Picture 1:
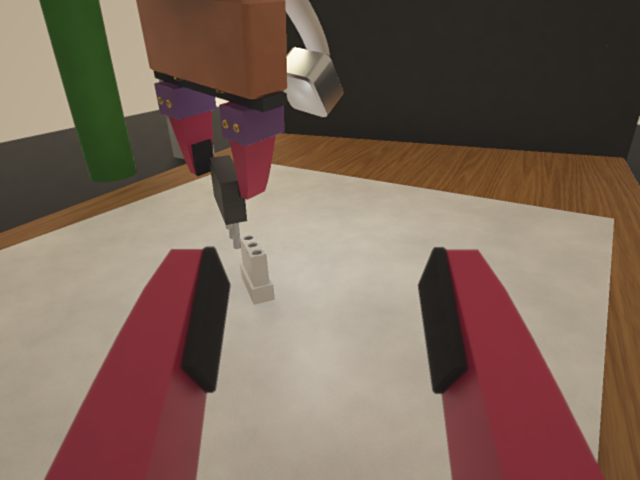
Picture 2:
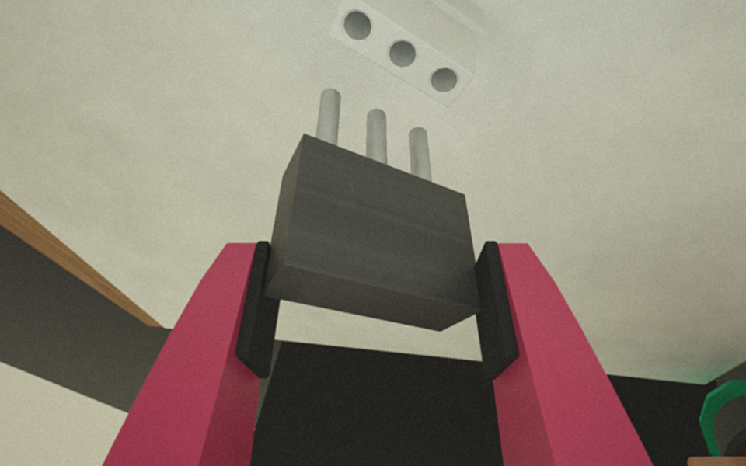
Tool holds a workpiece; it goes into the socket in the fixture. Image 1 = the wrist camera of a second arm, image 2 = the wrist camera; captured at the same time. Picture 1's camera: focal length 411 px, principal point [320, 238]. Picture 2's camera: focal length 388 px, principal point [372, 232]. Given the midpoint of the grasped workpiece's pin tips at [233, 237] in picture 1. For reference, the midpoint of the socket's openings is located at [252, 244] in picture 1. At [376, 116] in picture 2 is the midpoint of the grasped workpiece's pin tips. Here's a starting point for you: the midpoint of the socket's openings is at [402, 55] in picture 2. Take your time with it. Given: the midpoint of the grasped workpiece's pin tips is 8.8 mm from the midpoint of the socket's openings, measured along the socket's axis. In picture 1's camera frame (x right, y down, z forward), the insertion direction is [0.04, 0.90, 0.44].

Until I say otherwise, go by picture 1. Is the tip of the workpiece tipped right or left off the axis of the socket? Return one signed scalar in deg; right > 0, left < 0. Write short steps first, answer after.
Tip at [233, 237]
30 mm back along its center line: [228, 196]
If it were straight, that would be at [227, 193]
The difference has a component of 1.2 px right
At about 1.65 px/mm, that's 1.2 / 1.65 = 0.7 mm
Its back end leans asin(0.7 / 30) = 1° that way, so its tip points left
Answer: -1
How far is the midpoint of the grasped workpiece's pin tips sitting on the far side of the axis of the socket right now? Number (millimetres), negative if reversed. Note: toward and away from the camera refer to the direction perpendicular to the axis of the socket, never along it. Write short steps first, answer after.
Picture 1: tip at [233, 237], socket at [252, 244]
Picture 2: tip at [376, 116], socket at [402, 55]
Let g be the gap along the axis, d the offset away from picture 1's camera, and s the offset to the right in picture 1
s ≈ -11.6 mm
In picture 1 it looks 6.5 mm out along the axis: 0.9 g + 0.44 d + 0.01 s = 6.5
In picture 2 it looks -3.2 mm across the axis (right is positive): -0.87 d + 0.49 s = -3.2
Solving: g = 8.7 mm, d = -2.9 mm
Answer: -2.9
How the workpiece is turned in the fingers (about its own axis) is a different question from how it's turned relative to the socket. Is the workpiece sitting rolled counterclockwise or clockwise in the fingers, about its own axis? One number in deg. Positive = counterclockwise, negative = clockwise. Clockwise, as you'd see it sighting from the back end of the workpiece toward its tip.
-28
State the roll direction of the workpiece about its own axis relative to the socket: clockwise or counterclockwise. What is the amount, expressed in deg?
0°
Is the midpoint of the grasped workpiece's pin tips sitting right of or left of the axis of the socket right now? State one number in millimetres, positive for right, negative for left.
-11.6
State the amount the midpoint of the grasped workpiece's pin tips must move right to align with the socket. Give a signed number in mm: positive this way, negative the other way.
11.6
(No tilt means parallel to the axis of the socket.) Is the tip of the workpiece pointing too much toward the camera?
No
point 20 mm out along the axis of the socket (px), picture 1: [248, 217]
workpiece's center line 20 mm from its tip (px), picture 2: [376, 178]
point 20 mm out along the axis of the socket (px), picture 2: [392, 105]
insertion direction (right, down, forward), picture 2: [0.15, -0.78, 0.61]
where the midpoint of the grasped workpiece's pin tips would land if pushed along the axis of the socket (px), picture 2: [381, 96]
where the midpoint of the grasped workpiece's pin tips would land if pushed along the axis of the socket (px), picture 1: [235, 248]
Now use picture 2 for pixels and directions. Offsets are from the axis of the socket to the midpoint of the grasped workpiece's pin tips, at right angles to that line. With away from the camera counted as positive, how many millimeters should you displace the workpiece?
-11.6 mm
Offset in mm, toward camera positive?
-11.6 mm
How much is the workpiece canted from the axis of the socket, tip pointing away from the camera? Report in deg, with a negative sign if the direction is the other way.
-3
